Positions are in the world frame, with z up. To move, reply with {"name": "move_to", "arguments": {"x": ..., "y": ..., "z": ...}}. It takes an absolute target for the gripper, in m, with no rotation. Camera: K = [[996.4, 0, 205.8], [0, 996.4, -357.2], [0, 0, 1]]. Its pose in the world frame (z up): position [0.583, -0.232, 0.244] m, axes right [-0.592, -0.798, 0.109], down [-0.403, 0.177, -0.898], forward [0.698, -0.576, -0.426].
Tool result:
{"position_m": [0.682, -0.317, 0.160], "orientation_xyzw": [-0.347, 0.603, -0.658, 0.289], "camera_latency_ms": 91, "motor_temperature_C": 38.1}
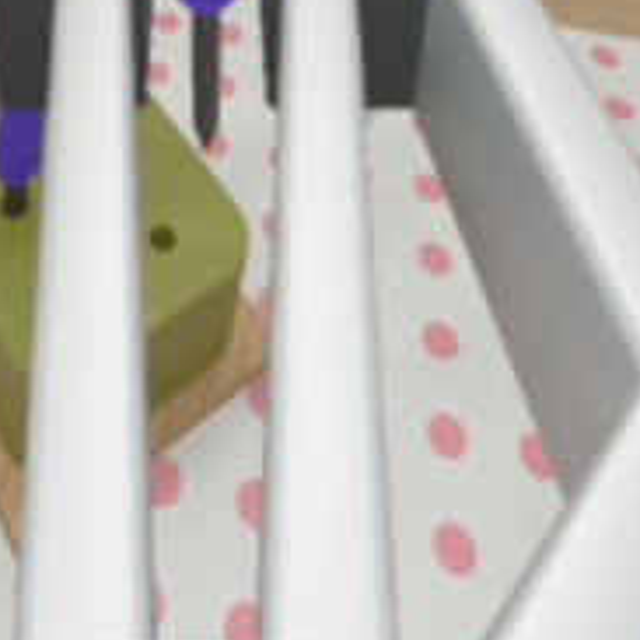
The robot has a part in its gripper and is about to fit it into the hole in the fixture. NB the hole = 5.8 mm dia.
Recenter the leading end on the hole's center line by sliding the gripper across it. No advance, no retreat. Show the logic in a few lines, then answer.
Now at [0.682, -0.317, 0.160]
Move by [0.013, -0.004, 0.000]
x: 0.682 + 0.013 = 0.695
y: -0.317 - 0.004 = -0.321
z: 0.160 + 0.000 = 0.160
Answer: {"name": "move_to", "arguments": {"x": 0.695, "y": -0.321, "z": 0.160}}
